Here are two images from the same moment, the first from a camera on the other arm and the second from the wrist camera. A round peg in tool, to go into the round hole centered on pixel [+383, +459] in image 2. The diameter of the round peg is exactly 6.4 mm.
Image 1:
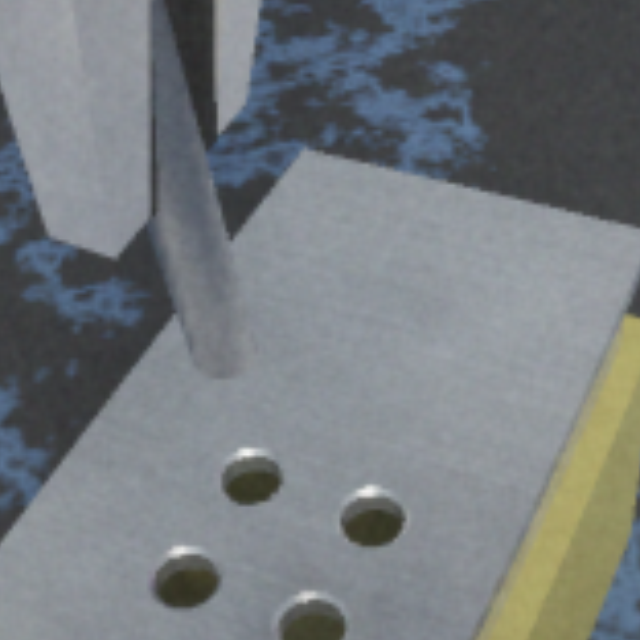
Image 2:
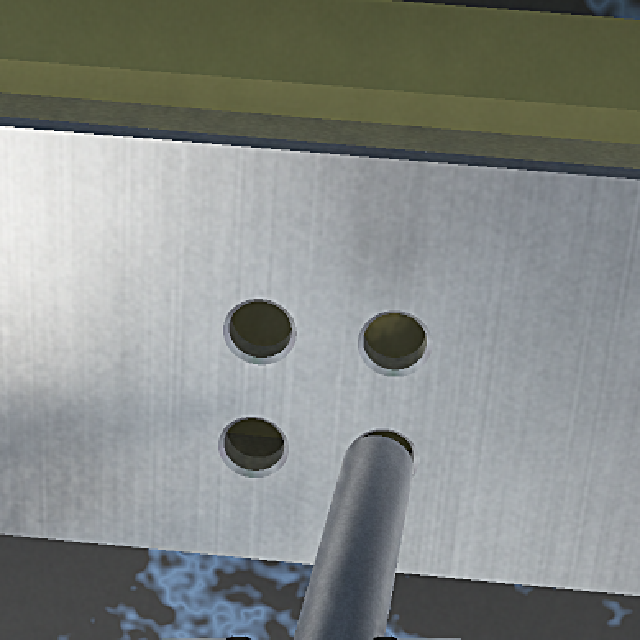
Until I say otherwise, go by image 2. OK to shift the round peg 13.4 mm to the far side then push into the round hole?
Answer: Not yet. Tilt the round peg's rear end 6 deg right, pivoting on its tip. Then make that move, and slide it straight in.
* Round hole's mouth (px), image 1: [372, 517]
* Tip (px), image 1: [225, 352]
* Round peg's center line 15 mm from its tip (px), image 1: [192, 248]
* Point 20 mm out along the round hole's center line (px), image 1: [359, 390]
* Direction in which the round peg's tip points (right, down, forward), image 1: [0.10, 0.67, 0.74]
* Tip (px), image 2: [378, 466]
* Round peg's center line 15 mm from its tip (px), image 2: [353, 574]
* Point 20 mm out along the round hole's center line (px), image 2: [380, 579]
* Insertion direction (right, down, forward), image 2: [0.07, -0.36, 0.93]
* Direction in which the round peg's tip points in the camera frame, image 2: [0.18, -0.35, 0.92]
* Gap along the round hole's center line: 21.3 mm
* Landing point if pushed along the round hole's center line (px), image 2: [381, 351]
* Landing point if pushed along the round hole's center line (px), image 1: [253, 488]
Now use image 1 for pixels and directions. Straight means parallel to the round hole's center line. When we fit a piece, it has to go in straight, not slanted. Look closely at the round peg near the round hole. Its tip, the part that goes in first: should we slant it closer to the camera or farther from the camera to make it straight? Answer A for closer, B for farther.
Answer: A
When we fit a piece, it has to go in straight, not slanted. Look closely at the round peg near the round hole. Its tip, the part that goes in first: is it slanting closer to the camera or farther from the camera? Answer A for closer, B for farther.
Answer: B
